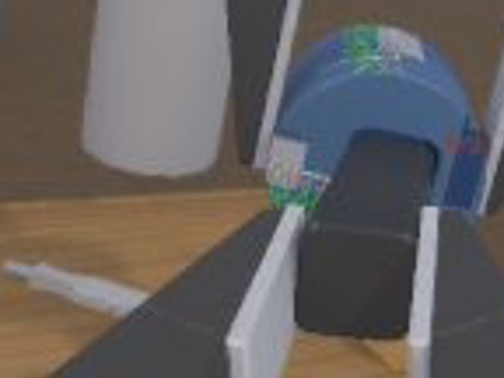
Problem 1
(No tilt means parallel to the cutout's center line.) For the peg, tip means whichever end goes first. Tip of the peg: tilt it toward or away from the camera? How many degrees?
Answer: Toward, 8°
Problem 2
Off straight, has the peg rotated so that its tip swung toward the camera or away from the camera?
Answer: Away from the camera
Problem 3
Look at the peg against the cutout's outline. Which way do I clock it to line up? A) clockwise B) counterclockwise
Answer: A
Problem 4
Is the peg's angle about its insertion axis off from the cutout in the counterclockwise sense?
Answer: Yes.
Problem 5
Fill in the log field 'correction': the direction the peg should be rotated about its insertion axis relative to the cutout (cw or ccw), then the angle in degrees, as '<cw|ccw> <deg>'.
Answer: cw 8
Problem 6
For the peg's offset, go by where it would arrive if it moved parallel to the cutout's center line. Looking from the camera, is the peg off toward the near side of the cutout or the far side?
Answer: Near side
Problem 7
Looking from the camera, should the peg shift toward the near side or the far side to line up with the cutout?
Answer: Far side
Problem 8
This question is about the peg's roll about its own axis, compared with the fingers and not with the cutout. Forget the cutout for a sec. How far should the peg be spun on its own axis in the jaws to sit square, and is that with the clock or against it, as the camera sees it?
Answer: 6 degrees against the clock
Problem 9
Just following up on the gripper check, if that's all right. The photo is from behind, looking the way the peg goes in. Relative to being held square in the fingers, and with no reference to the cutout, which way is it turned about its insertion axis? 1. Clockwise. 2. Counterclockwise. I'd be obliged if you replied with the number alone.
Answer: 1
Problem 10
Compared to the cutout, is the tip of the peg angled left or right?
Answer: Right.
